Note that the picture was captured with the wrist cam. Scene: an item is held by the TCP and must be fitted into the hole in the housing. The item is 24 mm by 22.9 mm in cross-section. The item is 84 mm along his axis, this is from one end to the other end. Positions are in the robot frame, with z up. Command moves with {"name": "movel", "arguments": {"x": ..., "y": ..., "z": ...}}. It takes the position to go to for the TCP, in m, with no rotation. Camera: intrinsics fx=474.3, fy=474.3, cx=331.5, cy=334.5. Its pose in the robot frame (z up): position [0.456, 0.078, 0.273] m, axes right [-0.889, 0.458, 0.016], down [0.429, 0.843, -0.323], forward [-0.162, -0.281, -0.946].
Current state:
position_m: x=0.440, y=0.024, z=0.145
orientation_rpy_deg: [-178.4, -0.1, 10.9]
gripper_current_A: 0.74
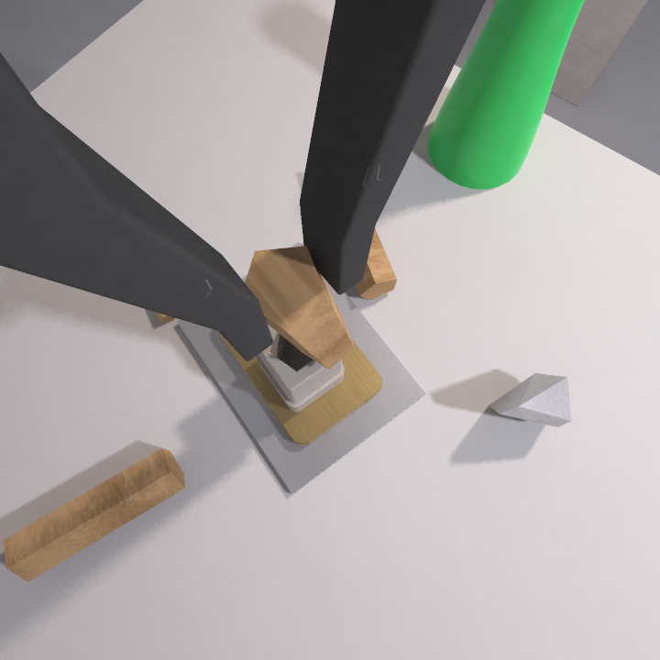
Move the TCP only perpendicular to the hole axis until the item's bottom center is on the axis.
{"name": "movel", "arguments": {"x": 0.452, "y": 0.015, "z": 0.145}}
